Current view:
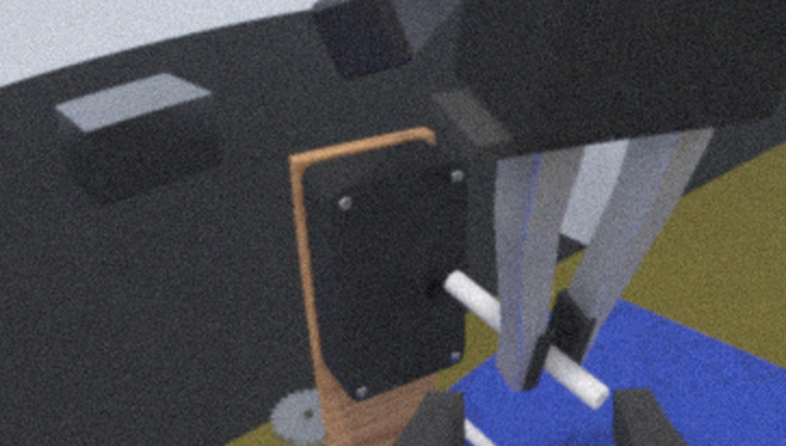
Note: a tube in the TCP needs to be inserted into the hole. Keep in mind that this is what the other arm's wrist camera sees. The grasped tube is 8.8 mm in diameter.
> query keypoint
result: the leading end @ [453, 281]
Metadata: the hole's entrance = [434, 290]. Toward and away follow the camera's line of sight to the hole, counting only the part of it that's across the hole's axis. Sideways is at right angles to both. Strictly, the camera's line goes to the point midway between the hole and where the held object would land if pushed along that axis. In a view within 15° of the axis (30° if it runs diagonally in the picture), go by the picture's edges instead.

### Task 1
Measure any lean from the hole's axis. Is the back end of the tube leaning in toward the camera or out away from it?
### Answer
away

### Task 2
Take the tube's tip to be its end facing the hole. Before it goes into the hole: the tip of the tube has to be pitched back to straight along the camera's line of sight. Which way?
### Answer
Away from the lens

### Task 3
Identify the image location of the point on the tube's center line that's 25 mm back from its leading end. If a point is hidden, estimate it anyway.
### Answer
[497, 316]

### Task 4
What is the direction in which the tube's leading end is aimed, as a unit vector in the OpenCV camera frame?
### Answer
[-0.71, -0.55, 0.44]

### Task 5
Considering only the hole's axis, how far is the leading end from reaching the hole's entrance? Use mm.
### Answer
5.6 mm

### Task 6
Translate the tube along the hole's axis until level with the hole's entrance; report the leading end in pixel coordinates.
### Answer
[446, 274]

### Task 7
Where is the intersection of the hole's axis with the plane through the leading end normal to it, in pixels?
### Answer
[441, 296]
